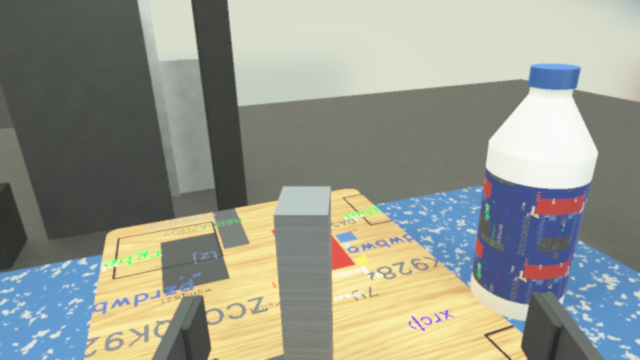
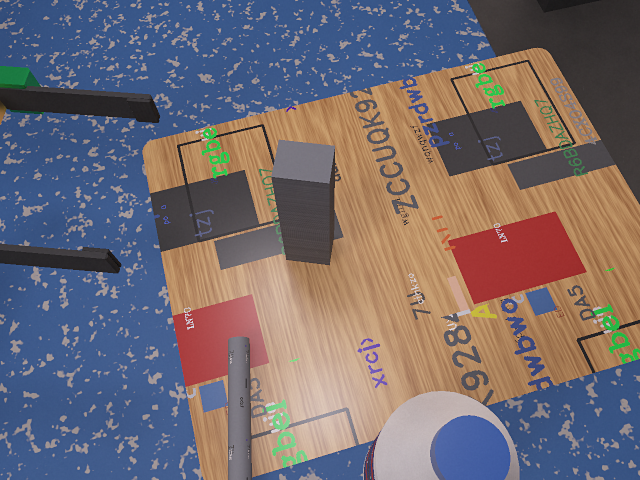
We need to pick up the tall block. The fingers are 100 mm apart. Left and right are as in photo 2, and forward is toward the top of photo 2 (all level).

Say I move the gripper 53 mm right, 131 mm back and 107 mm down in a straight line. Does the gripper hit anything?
Yes
